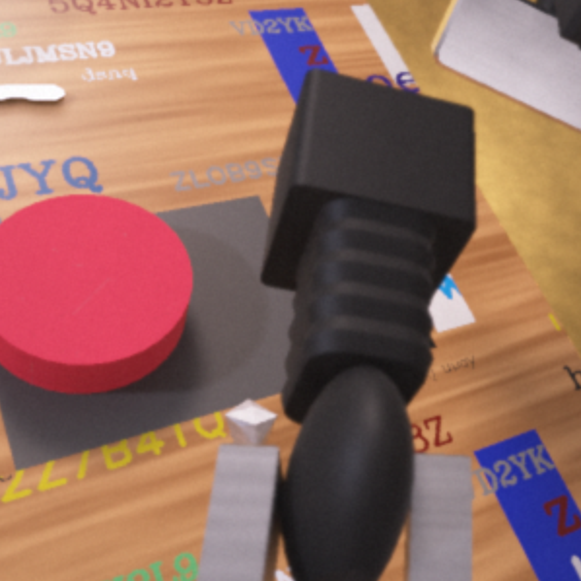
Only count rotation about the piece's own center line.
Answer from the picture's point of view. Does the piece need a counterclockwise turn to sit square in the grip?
yes

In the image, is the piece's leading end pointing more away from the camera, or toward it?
away
